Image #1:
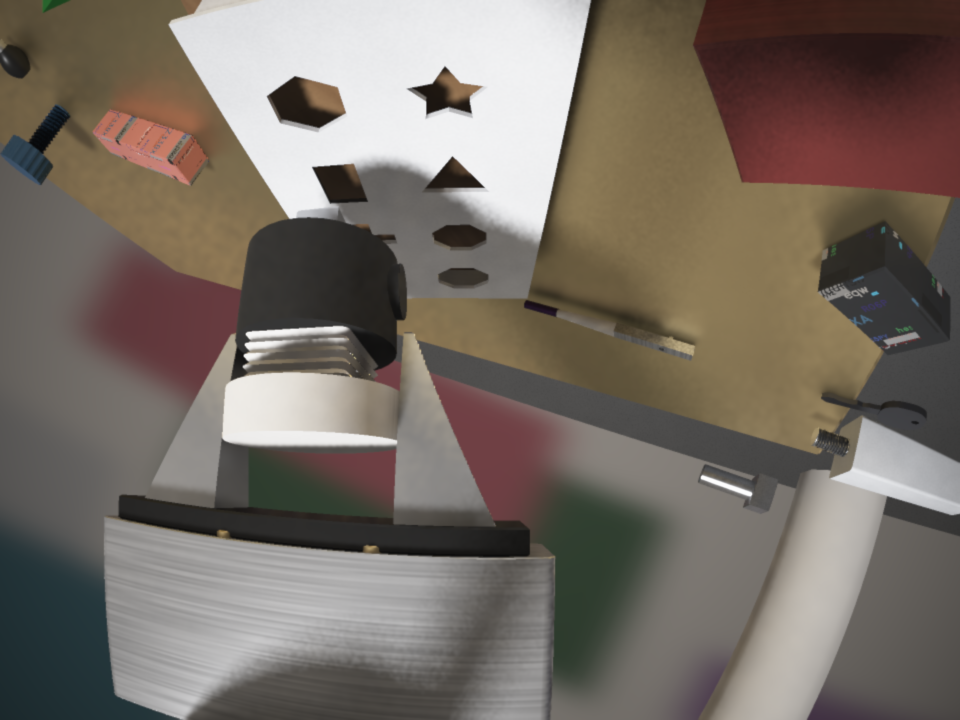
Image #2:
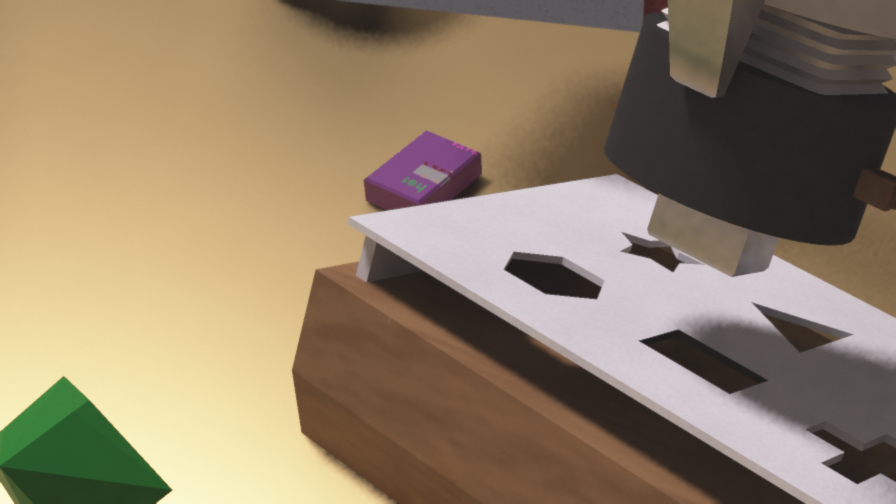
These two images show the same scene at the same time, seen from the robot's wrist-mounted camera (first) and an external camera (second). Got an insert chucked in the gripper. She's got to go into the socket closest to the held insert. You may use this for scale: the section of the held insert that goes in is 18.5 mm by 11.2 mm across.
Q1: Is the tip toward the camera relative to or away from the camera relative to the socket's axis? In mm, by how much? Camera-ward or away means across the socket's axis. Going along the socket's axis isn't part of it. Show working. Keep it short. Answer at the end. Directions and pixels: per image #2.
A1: Image #2: tip at [706, 253], socket at [703, 360]
Image #1: tip at [327, 225], socket at [340, 184]
Let g be the gap along the axis, d the offset away from image #2's camera, and s the offset to the right in image #2
s ≈ -5.3 mm
In image #2 it looks 17.6 mm out along the axis: 0.92 g + 0.39 d = 17.6
In image #1 it looks 11.4 mm out along the axis: 0.83 g - 0.41 d + 0.38 s = 11.4
Solving: g = 17.8 mm, d = 3.2 mm
So: 3.2 mm away
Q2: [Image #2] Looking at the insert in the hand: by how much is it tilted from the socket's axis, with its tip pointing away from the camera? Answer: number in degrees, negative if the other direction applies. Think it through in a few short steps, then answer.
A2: If it were straight, the insert would be seen about 71° from end-on
It's seen about 74° from end-on
Its tail end leans 74 - 71 = 3° away from the camera, so its tip points toward the camera
So: -3
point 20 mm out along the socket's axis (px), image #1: [331, 243]
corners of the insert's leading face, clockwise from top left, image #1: [298, 210], [338, 206], [354, 240], [318, 243]
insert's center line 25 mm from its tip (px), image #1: [319, 312]
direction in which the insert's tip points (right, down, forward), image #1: [-0.04, -0.96, 0.27]
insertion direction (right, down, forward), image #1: [0.01, -0.97, 0.26]
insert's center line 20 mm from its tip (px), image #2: [742, 144]
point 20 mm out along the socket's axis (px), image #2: [738, 257]
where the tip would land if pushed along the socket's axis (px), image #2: [675, 344]
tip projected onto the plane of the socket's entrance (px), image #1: [336, 172]
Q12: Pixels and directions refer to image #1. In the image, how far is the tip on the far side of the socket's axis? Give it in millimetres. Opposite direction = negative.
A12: -5.9
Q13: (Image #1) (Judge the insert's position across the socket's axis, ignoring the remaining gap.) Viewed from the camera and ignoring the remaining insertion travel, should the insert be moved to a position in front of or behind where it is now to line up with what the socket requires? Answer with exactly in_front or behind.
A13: behind
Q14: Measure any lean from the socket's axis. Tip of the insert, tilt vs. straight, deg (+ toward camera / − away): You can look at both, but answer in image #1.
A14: -2°
